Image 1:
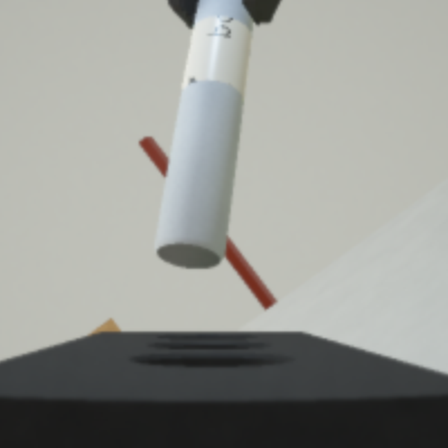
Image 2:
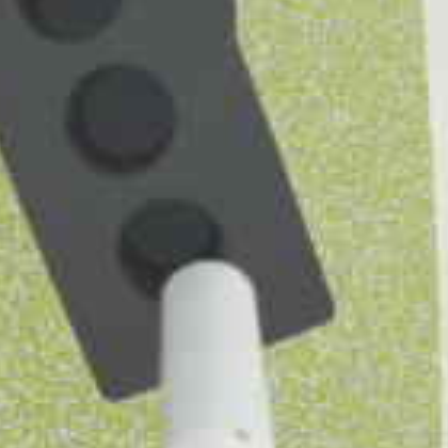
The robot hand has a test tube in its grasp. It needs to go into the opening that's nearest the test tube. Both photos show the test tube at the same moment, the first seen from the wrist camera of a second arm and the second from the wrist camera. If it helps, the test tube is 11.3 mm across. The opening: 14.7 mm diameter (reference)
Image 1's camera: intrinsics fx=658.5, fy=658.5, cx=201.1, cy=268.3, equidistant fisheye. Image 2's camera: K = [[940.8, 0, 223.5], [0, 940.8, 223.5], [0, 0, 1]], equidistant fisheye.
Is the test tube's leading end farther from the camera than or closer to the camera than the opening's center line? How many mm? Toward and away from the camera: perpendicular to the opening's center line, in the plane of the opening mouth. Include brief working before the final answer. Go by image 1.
Tip at (188, 256), opening at (207, 336)
Gap along the axis ≈ 12.4 mm
Pushed straight in, it lands at (188, 335)
Its miss has a component of 1.5 px farther from the camera
Scale that way ≈ 0.34 px/mm
Offset = 1.5 / 0.34 = 4.4 mm
Answer: farther, 4.4 mm
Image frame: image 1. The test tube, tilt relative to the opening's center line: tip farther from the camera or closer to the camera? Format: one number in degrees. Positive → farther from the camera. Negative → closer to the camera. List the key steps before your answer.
If it were straight, the test tube would be seen about 94° from end-on
It's seen about 112° from end-on
Its back end leans 112 - 94 = 18° farther from the camera, so its tip points closer to the camera
Answer: -18
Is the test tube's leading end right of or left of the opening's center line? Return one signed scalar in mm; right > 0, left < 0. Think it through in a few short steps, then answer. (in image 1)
Tip at (188, 256), opening at (207, 336)
Gap along the axis ≈ 12.4 mm
Pushed straight in, it lands at (188, 335)
Its miss has a component of 19.2 px left
Scale that way ≈ 6.49 px/mm
Offset = 19.2 / 6.49 = 3.0 mm
Answer: -3.0
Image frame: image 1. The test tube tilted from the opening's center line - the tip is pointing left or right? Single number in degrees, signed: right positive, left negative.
-8
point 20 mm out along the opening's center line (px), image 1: (207, 204)
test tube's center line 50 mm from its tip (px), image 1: (224, 22)
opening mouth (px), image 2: (170, 252)
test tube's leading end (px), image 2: (207, 296)
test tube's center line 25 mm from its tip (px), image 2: (216, 432)
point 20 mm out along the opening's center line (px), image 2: (172, 286)
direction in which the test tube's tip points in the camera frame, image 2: [-0.05, -0.49, 0.87]
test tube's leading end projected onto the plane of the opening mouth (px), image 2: (203, 275)
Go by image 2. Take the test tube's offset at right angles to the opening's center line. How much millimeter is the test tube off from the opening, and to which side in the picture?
4.4 mm to the right
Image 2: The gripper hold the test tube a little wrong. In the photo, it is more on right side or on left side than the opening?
Right side
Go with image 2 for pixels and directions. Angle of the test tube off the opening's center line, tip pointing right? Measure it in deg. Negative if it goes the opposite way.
1
